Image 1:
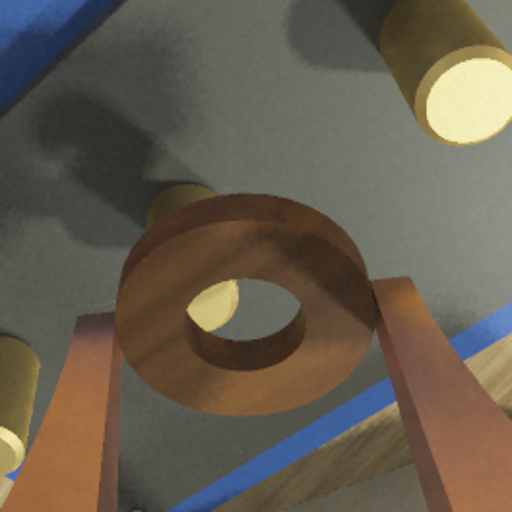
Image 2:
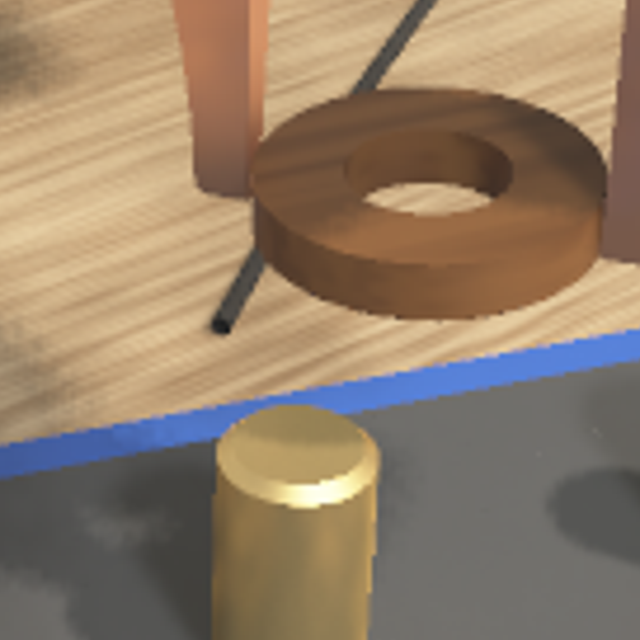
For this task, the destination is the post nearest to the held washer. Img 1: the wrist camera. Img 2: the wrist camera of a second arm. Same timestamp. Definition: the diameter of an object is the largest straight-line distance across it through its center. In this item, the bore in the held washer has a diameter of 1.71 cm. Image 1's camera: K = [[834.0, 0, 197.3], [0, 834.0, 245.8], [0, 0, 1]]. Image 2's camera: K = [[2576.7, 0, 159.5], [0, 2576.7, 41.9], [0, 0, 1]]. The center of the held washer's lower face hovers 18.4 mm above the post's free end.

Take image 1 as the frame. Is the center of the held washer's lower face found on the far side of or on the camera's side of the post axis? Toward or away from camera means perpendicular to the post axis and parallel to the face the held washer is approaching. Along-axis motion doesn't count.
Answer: Camera's side
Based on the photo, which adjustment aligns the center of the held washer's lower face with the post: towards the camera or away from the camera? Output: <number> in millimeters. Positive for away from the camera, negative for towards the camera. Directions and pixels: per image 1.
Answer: +16
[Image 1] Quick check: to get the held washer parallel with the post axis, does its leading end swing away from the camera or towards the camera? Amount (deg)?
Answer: 1° away
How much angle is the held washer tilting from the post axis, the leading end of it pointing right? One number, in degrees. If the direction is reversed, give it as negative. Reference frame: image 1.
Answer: +3
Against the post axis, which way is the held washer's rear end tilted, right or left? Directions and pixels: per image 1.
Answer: Left
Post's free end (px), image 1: [191, 304]
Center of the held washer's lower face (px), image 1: [243, 296]
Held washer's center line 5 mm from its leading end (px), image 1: [244, 319]
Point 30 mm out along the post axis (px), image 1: [197, 437]
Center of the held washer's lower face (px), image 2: [427, 225]
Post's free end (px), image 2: [298, 443]
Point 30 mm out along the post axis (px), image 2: [310, 187]
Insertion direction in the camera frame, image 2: [-0.01, 0.89, 0.46]
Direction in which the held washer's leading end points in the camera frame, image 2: [0.04, 0.89, 0.45]
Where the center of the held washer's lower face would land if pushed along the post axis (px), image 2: [417, 375]
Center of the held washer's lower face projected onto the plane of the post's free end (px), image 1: [234, 225]
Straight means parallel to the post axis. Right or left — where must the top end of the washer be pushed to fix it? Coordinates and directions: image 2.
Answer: It must be pushed to the right.
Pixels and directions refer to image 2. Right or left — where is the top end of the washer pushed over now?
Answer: It is pushed over to the left.
